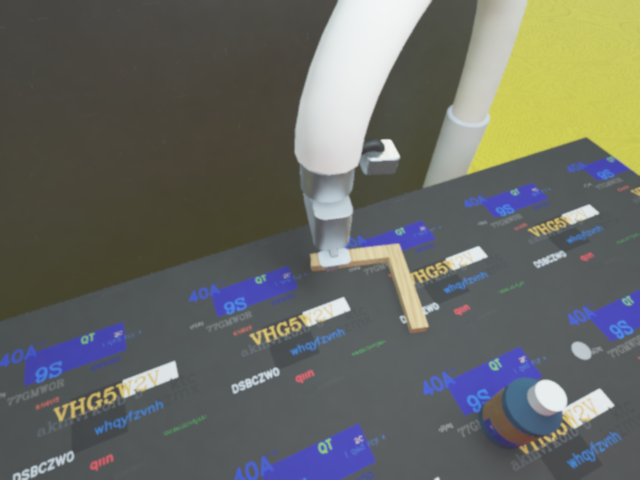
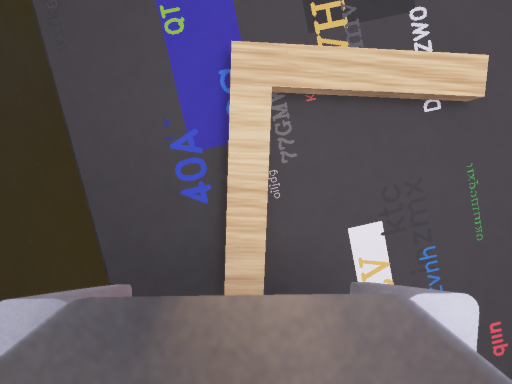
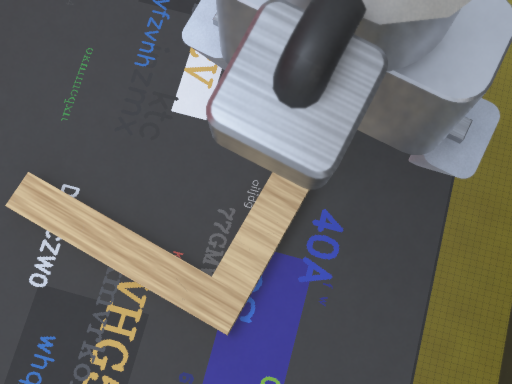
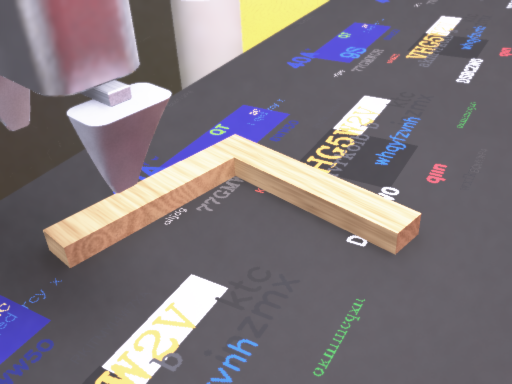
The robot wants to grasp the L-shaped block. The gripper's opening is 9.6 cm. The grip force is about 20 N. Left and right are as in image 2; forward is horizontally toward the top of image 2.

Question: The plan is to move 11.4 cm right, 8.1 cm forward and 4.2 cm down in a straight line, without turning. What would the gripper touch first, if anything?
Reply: Nothing
